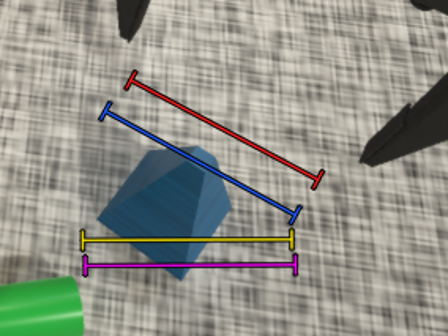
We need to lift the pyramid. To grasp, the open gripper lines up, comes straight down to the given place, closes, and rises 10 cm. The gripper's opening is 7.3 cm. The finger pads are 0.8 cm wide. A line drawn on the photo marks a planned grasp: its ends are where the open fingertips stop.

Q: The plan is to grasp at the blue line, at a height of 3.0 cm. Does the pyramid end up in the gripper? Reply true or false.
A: true
